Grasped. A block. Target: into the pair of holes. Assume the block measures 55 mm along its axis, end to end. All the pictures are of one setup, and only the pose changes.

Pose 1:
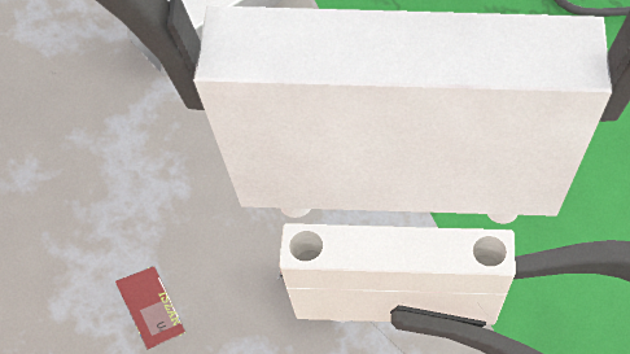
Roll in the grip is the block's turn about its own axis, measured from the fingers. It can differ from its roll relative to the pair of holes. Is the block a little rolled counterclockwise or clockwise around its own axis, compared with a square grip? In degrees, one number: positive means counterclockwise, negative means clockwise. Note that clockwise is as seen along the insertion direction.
0
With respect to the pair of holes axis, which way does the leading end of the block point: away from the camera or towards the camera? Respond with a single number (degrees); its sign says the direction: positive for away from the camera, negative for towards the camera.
0
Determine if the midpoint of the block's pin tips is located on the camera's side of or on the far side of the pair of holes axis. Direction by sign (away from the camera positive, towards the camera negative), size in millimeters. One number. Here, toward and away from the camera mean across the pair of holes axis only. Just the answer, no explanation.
0.0
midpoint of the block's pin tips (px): [399, 207]
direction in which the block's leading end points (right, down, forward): [-0.01, 0.40, 0.91]
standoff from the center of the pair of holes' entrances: 22.4 mm

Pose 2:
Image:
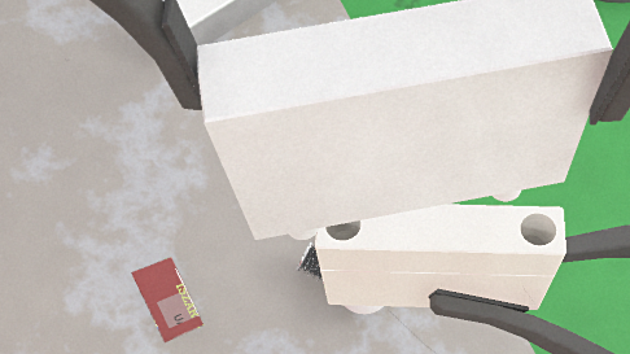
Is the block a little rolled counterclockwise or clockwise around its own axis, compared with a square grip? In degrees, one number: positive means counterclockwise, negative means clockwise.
13
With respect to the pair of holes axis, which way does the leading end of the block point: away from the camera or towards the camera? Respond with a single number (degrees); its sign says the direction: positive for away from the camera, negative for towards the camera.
0
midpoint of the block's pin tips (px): [404, 207]
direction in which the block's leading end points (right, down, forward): [0.02, 0.40, 0.91]
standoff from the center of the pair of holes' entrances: 9.9 mm

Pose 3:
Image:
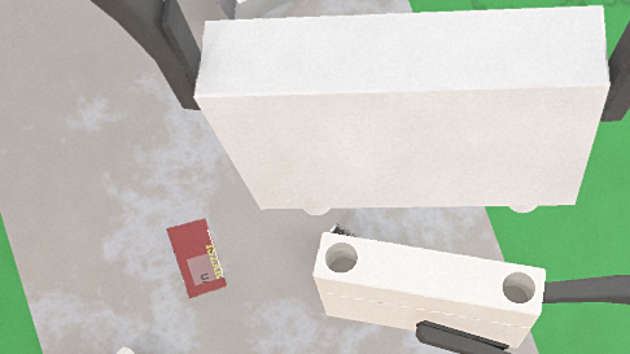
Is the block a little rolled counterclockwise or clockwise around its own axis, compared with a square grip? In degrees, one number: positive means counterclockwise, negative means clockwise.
0
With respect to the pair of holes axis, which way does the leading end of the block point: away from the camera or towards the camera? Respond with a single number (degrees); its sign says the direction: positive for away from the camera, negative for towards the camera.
-2
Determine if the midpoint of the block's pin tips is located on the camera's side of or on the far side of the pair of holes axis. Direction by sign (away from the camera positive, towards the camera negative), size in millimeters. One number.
7.6
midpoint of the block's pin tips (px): [418, 200]
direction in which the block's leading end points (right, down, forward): [0.09, 0.36, 0.93]
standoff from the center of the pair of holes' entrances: 28.0 mm

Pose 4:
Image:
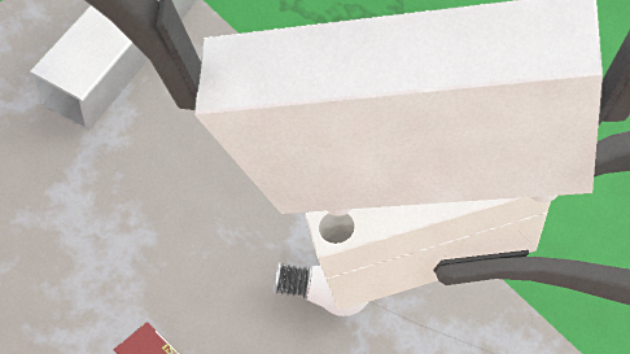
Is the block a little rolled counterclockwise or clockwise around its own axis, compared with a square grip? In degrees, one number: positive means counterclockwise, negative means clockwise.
0
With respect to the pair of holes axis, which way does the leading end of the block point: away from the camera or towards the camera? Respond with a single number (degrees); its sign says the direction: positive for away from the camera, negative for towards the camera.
3
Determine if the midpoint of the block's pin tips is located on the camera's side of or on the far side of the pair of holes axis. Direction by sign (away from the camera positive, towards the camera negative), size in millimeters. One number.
-3.6
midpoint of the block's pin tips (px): [439, 195]
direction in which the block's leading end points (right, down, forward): [0.21, 0.33, 0.92]
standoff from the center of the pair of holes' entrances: 8.8 mm

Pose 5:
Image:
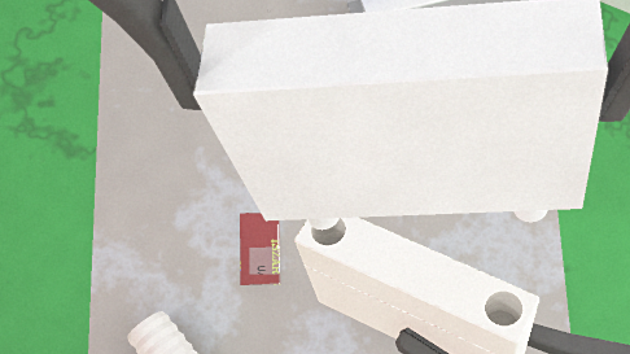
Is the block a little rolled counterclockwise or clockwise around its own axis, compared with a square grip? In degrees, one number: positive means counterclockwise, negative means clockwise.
0
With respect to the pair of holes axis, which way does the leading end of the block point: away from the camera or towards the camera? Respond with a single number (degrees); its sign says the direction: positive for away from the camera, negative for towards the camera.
-1
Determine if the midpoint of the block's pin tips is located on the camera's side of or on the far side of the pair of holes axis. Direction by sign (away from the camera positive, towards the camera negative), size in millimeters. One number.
7.5
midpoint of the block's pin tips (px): [425, 212]
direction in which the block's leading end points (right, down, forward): [0.13, 0.44, 0.89]
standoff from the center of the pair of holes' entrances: 12.7 mm

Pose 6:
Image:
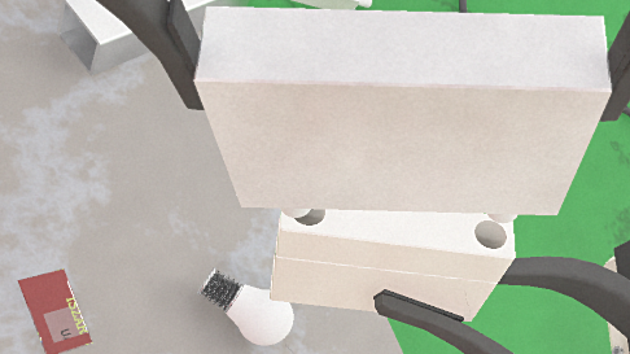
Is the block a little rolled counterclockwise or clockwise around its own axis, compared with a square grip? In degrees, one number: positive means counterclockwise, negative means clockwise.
0
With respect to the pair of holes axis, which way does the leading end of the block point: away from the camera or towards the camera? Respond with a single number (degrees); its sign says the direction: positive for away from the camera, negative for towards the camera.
9
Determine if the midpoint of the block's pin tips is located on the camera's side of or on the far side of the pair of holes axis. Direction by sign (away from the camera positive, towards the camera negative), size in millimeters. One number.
-7.2
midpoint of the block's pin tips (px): [399, 207]
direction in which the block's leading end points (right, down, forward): [-0.01, 0.40, 0.91]
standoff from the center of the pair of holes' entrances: 15.7 mm

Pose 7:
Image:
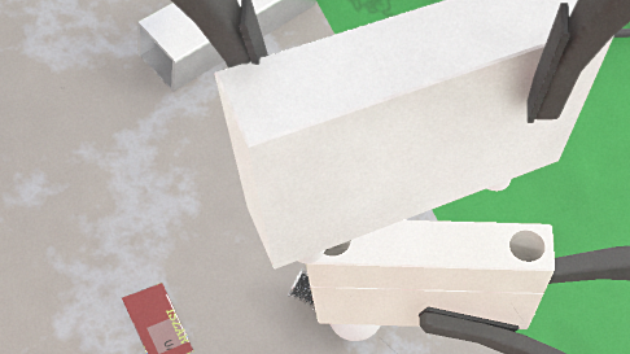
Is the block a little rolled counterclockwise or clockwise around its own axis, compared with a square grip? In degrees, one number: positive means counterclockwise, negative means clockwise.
27
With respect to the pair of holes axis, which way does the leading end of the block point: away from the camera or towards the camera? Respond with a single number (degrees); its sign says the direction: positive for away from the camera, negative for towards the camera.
0
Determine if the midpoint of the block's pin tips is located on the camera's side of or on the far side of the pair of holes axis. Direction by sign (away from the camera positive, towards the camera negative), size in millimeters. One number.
0.6
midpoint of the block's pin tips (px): [403, 212]
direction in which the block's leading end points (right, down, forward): [-0.05, 0.44, 0.90]
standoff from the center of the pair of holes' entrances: 12.4 mm

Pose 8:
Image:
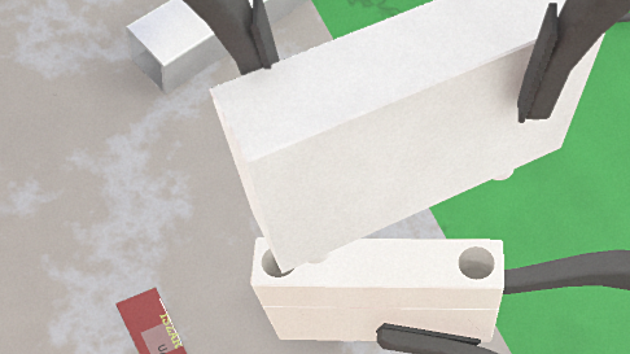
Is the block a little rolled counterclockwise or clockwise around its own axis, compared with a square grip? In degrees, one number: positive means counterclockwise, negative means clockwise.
29
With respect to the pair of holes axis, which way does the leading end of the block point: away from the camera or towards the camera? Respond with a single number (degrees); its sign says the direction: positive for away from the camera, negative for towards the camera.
2
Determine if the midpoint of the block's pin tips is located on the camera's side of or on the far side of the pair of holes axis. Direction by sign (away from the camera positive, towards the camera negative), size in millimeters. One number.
7.7
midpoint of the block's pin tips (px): [408, 207]
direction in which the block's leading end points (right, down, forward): [-0.01, 0.40, 0.91]
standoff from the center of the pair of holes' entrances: 11.3 mm
